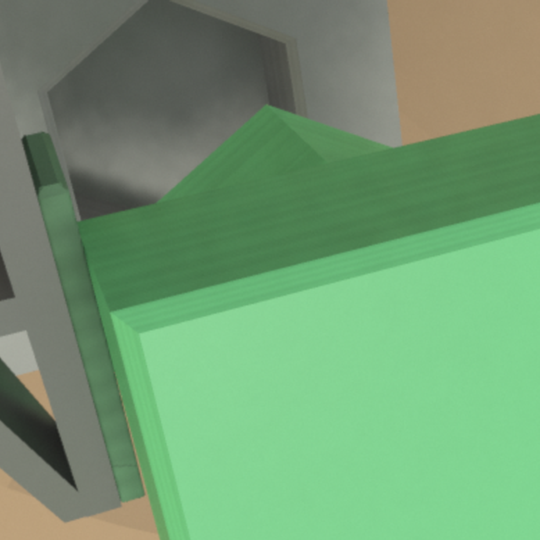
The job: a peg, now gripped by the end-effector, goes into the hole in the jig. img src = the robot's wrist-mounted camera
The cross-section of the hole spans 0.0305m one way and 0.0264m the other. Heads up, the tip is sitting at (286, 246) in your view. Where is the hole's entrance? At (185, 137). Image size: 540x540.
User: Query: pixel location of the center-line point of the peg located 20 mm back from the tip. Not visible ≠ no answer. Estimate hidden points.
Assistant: (357, 335)
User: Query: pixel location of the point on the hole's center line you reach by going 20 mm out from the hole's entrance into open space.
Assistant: (228, 194)
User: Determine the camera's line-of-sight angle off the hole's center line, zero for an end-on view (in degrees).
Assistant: 19
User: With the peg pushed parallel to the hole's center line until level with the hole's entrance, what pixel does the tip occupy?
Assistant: (216, 159)
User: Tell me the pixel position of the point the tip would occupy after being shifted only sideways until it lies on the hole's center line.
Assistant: (250, 222)
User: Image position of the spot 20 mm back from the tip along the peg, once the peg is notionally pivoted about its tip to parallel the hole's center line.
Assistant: (357, 335)
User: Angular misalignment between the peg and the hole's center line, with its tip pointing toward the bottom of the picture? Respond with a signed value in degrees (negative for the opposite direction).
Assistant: 0
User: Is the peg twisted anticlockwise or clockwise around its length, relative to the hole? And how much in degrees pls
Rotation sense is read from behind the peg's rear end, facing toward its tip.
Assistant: 0 degrees
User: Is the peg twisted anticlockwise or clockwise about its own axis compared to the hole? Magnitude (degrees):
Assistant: 0 degrees
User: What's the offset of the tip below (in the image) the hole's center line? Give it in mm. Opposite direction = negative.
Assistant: 3
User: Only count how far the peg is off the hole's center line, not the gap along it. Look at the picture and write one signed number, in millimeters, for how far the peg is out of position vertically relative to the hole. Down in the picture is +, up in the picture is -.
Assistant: +3 mm
